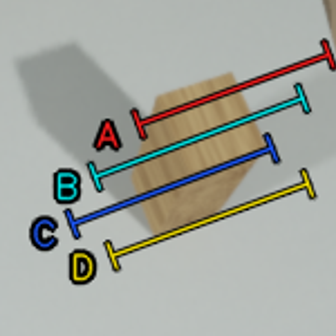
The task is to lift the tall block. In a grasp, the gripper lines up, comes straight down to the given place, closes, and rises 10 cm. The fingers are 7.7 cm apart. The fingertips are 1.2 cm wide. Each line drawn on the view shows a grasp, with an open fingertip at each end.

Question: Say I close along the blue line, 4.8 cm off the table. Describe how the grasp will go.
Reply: It's held firmly, and lifts cleanly.
